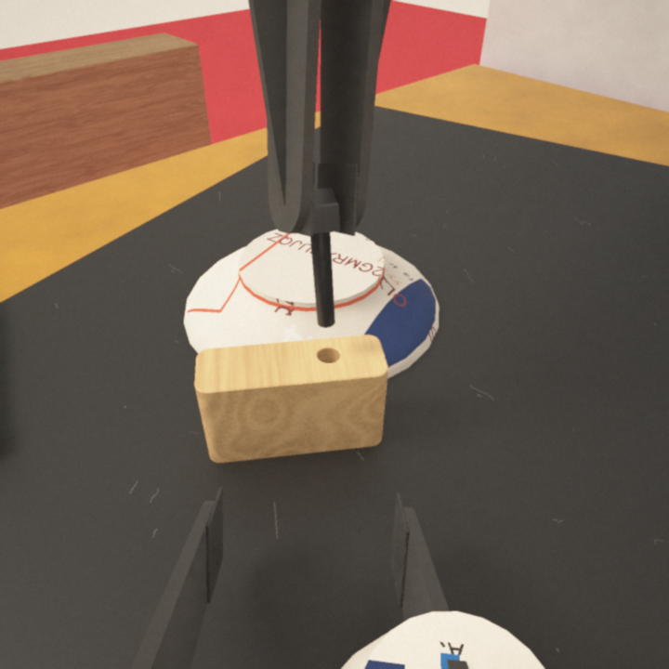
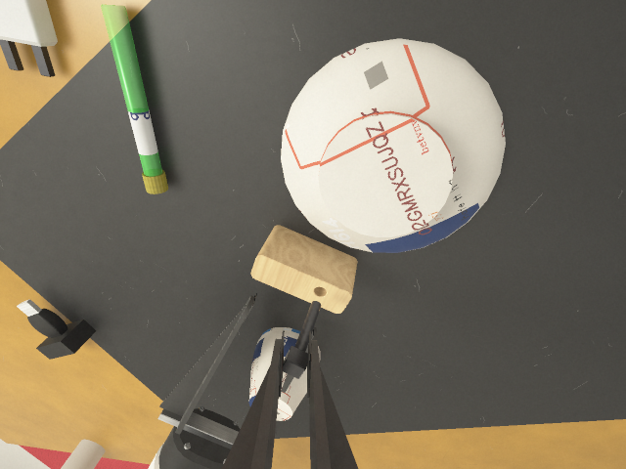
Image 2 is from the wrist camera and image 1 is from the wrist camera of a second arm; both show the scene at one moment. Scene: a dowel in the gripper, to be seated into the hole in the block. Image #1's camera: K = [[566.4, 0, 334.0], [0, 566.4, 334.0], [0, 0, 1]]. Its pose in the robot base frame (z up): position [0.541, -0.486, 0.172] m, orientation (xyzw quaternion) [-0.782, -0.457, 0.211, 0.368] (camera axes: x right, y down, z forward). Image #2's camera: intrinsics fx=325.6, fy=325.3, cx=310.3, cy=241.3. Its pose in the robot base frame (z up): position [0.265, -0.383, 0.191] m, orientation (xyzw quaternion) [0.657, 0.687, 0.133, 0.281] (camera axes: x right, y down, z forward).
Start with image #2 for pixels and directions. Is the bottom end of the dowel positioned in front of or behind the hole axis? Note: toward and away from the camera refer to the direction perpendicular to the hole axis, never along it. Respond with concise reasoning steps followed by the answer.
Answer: Image #2: tip at (316, 304), hole at (320, 292)
Image #1: tip at (326, 322), hole at (328, 354)
Let g be the gap along the axis, d the offset away from image #2's camera, and s the offset to the right in image #2
s ≈ -0.3 mm
In image #2 it looks 7.9 mm out along the axis: 0.7 g + 0.72 d = 7.9
In image #1 it looks 11.2 mm out along the axis: 0.74 g - 0.64 d + 0.2 s = 11.2
Solving: g = 13.4 mm, d = -2.1 mm
So: In front

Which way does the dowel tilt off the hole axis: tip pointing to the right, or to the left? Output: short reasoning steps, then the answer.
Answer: Tip at (316, 304)
30 mm back along its center line: (302, 343)
If it were straight, that would be at (305, 344)
The difference has a component of 3.0 px to the left
At about 1.87 px/mm, that's 3.0 / 1.87 = 1.6 mm
Its rear end leans asin(1.6 / 30) = 3° that way, so its tip points to the right
So: Right
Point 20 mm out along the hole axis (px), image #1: (328, 310)
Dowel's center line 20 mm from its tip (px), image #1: (322, 273)
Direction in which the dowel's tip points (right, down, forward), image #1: [0.04, 0.76, 0.65]
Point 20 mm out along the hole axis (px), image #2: (313, 314)
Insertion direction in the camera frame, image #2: [0.21, -0.55, 0.81]
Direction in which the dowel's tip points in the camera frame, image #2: [0.26, -0.54, 0.80]
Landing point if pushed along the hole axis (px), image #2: (320, 289)
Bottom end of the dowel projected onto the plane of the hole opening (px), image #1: (326, 351)
